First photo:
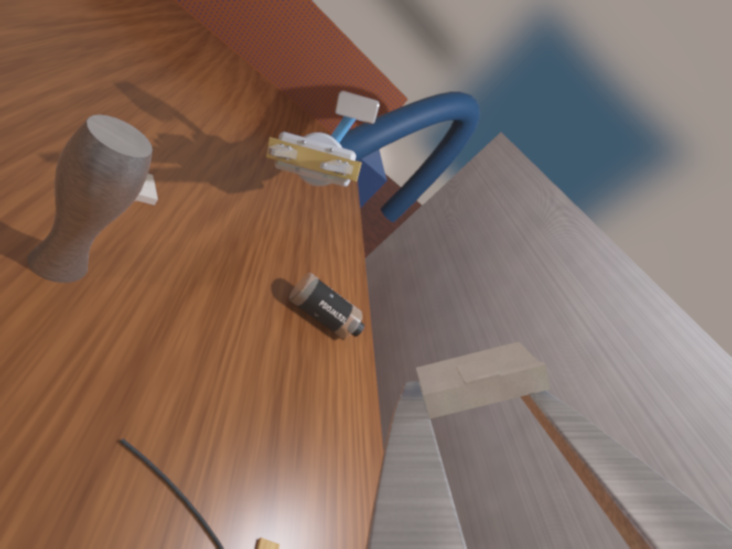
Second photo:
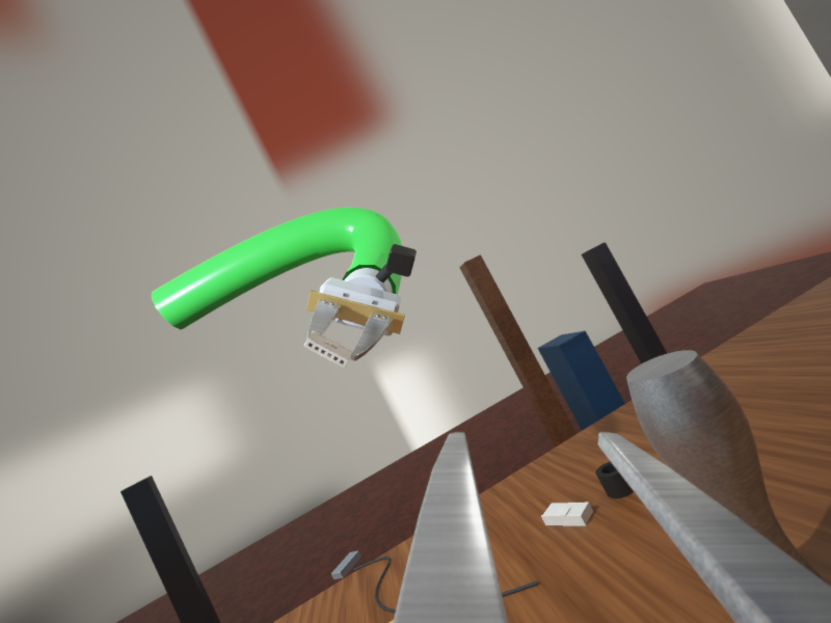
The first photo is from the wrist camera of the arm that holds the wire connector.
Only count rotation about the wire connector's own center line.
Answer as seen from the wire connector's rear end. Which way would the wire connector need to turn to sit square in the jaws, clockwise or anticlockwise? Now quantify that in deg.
Clockwise, 16°
